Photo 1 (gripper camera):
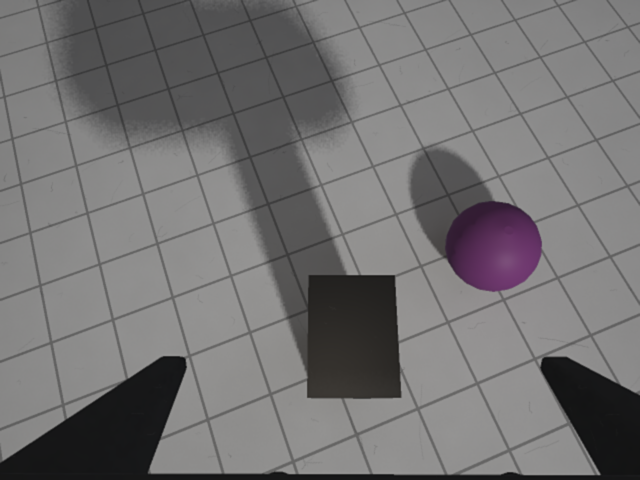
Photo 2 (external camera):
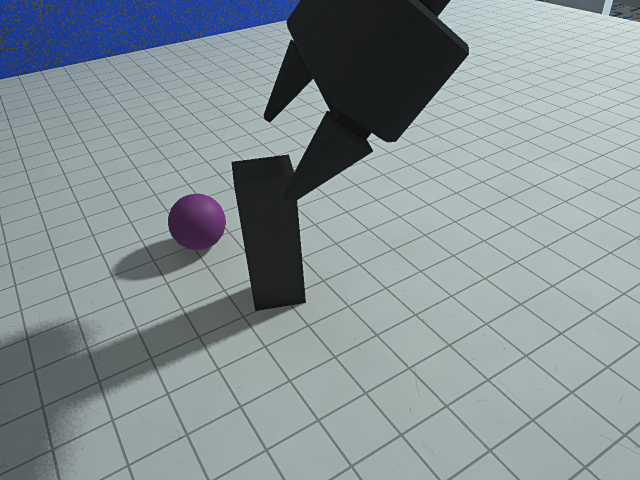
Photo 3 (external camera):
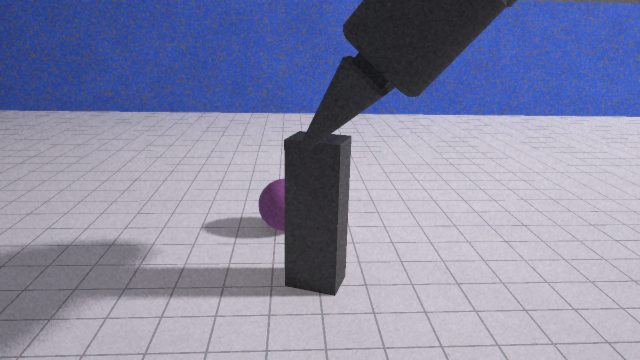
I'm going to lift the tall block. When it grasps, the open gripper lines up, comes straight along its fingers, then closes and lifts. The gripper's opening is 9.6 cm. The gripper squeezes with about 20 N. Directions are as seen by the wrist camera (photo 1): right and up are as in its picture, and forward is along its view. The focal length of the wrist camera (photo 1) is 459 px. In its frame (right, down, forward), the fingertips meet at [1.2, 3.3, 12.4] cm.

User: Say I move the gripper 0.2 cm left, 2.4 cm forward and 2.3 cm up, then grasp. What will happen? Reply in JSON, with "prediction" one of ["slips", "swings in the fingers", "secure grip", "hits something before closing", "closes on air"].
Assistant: {"prediction": "secure grip"}

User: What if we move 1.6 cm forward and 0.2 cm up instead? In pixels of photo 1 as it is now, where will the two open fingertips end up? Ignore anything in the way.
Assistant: [201, 342] and [515, 342]

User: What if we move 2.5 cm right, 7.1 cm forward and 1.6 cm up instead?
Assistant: [293, 281] and [519, 281]

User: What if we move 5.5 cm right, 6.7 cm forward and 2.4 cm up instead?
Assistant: [364, 263] and [595, 263]

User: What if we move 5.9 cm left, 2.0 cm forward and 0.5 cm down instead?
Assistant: [18, 360] and [321, 361]
